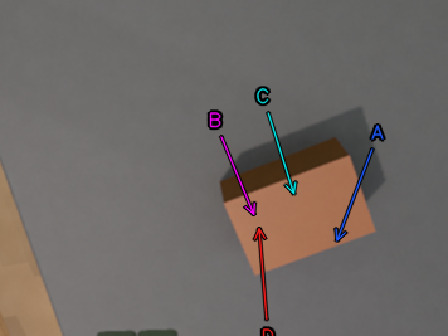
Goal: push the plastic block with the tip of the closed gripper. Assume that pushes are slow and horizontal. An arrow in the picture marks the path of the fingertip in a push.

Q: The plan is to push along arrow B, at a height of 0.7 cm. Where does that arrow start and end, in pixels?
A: From (221, 136) to (253, 214)

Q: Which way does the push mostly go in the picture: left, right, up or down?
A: down

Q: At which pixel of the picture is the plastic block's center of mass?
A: (295, 205)

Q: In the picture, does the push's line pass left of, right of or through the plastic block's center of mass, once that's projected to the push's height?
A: Left of it

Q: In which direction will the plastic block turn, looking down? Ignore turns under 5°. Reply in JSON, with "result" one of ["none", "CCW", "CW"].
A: {"result": "CCW"}
